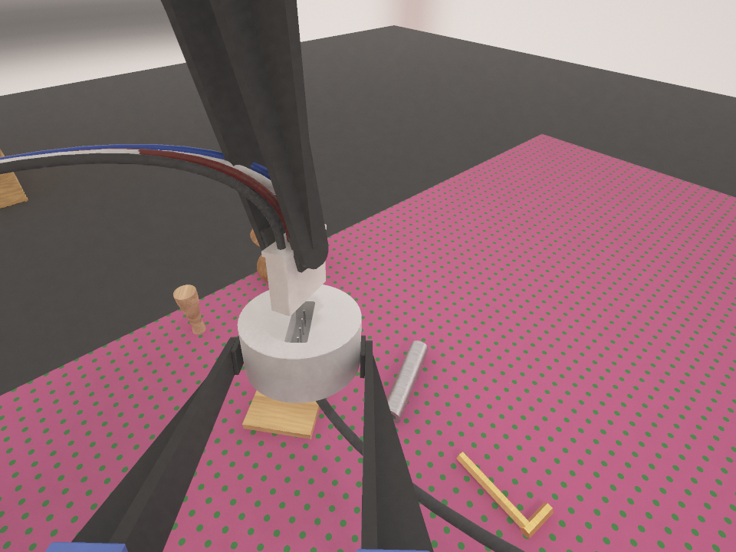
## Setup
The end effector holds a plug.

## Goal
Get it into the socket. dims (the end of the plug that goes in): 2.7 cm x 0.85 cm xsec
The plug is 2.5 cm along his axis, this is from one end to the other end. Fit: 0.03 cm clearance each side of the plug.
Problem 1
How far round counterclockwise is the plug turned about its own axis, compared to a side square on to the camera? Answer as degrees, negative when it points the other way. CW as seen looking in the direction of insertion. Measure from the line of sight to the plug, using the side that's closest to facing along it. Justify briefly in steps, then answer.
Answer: Across its leading end, its midline runs from (291, 292) to (309, 297)
Square to the camera, that would run from (289, 295) to (311, 294)
So it's rolled about 35° clockwise
Answer: -35

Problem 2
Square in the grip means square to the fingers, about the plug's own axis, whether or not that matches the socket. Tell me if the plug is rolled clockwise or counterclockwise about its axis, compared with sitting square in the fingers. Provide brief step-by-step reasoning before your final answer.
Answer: Across its leading end, its midline runs from (291, 292) to (309, 297)
Square in the fingers, that would run from (292, 291) to (308, 299)
So it's rolled about 12° counterclockwise
Answer: counterclockwise

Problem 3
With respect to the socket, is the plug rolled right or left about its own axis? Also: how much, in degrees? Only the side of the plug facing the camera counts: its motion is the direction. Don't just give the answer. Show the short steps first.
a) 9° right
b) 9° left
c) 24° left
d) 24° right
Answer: Across its leading end, its midline runs from (291, 292) to (309, 297)
Matched to the socket, that would run from (289, 294) to (311, 295)
So it's rolled about 24° left
Answer: c

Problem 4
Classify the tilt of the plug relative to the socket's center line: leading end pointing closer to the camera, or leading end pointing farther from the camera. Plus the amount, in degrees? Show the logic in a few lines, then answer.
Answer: If it were straight, the plug would be seen about 55° from end-on
It's seen about 55° from end-on
Its rear end leans 55 - 55 = 0°
Answer: 0°

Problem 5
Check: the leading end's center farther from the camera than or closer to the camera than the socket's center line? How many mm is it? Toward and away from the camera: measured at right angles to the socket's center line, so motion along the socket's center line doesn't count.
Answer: closer, 2.8 mm

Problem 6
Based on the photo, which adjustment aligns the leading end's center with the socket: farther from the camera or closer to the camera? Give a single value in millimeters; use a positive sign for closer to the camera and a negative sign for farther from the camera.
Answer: -2.8

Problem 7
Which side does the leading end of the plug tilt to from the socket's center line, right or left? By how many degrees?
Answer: 0°

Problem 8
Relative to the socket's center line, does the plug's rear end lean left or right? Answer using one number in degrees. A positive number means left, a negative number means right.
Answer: 0

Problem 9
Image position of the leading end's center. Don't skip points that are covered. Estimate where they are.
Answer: (300, 295)

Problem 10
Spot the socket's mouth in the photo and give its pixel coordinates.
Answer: (300, 320)

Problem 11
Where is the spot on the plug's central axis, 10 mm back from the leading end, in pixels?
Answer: (298, 273)

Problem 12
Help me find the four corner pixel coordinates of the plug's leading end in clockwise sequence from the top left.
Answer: (270, 310), (309, 276), (326, 281), (290, 317)

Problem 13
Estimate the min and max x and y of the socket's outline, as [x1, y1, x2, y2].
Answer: [284, 300, 315, 342]

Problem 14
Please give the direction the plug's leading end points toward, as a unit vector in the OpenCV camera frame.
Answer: [-0.02, 0.85, 0.53]

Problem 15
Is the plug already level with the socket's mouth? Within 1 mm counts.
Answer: no

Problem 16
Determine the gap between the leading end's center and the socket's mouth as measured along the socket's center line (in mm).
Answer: 14.7 mm

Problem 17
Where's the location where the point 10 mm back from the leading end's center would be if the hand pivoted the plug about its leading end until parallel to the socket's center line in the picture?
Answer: (298, 273)

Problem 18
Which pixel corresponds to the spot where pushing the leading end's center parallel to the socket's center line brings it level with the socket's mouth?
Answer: (302, 324)
